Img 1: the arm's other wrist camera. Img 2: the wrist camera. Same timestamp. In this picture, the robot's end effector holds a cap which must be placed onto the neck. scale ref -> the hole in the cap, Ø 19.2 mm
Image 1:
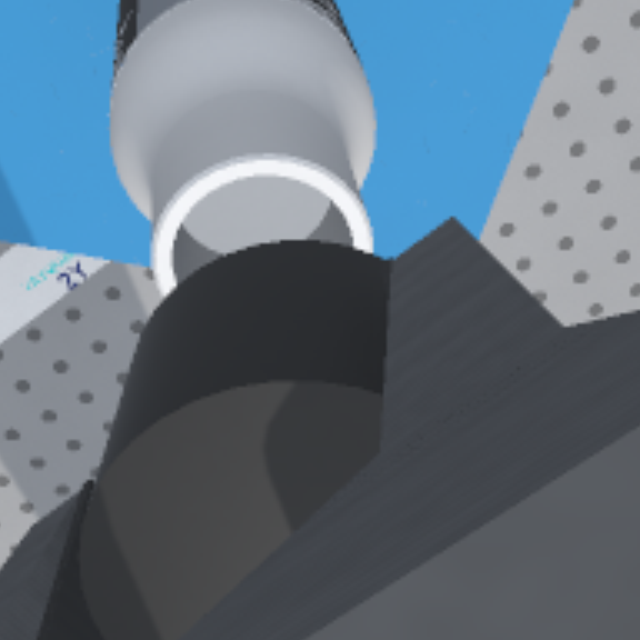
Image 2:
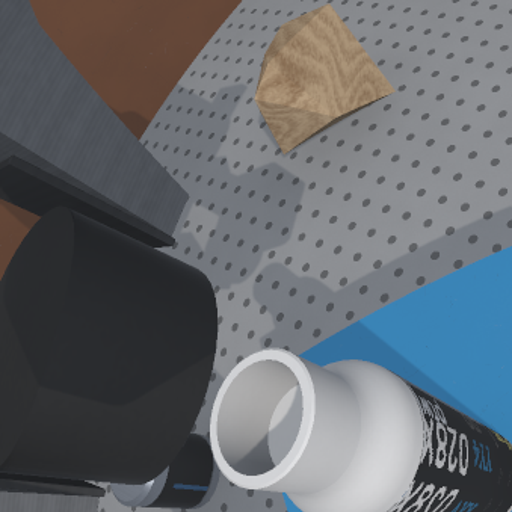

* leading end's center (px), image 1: [300, 397]
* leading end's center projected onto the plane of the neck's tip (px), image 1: [273, 244]
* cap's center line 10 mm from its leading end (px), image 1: [299, 482]
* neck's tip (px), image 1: [263, 258]
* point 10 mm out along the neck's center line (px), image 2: [211, 404]
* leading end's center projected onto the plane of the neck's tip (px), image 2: [258, 405]

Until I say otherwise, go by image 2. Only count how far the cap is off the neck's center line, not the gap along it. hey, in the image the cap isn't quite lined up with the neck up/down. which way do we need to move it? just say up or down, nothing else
down

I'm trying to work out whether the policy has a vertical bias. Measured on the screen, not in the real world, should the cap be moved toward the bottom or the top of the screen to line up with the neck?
Bottom
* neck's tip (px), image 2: [257, 417]
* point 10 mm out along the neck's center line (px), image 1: [274, 325]

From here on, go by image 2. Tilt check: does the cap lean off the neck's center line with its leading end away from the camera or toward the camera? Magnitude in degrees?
toward, 10 deg

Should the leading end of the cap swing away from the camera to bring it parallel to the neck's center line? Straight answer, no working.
yes
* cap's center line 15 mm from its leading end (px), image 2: [39, 342]
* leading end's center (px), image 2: [154, 373]
